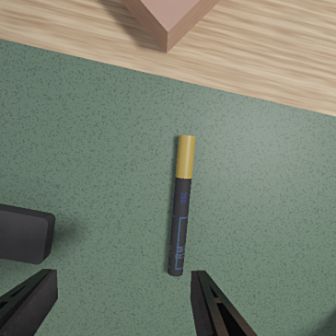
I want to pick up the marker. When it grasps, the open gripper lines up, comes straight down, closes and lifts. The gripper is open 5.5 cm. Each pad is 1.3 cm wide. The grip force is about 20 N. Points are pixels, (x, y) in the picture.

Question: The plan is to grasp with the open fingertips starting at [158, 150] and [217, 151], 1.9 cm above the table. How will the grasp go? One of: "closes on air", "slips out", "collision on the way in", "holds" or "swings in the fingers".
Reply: closes on air
